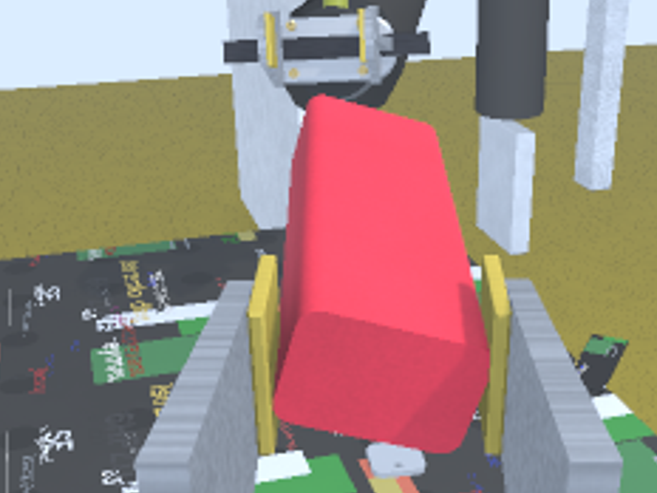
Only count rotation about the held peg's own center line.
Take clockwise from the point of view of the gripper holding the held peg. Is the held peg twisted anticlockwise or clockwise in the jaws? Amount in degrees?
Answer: clockwise, 16.8°
